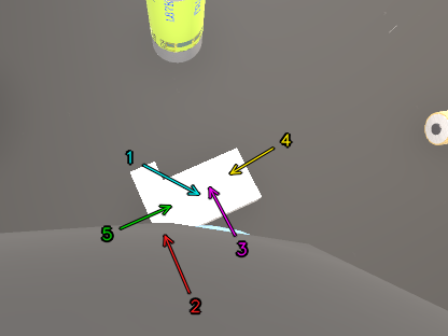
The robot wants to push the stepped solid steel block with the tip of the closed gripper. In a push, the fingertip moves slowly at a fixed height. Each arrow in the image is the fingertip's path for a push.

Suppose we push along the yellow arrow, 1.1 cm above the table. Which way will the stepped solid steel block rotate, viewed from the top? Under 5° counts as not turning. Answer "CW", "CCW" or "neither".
neither

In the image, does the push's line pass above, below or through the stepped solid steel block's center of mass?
Through it

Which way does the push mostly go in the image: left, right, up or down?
left
